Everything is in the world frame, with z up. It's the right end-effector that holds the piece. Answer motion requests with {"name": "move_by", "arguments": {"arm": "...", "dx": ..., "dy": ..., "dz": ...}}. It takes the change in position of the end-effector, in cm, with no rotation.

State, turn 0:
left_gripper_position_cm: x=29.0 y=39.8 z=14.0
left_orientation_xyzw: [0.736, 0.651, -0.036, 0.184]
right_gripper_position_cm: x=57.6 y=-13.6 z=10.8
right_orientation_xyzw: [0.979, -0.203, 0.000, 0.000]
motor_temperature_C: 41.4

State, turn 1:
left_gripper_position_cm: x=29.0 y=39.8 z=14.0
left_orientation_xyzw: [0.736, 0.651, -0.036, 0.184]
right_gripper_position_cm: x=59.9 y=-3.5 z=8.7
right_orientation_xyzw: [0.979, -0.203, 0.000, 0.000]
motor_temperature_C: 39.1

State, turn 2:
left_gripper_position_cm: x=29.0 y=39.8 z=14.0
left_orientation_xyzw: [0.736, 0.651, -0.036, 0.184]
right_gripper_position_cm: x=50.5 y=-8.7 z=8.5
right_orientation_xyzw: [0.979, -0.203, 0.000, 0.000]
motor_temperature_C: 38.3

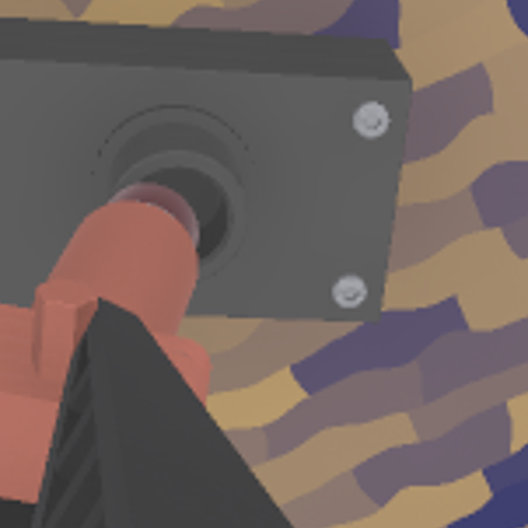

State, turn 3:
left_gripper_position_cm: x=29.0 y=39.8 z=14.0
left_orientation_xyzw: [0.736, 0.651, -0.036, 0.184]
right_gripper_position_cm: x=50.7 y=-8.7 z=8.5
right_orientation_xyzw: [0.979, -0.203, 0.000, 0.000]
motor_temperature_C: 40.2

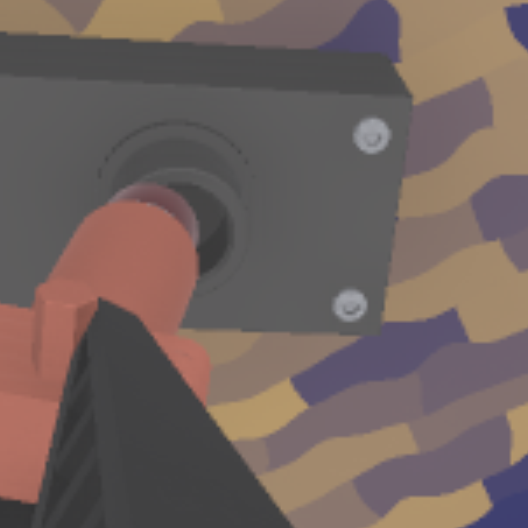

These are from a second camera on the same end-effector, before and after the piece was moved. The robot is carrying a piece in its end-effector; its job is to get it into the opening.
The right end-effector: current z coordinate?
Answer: 8.5 cm
